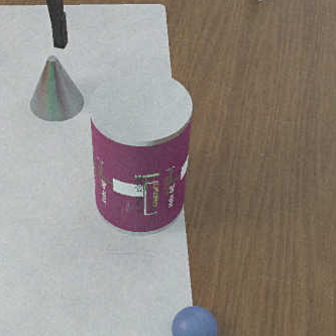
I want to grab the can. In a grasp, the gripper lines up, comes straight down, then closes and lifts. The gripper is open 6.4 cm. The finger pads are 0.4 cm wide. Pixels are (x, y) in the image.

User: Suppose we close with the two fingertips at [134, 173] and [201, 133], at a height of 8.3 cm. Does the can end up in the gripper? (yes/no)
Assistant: no
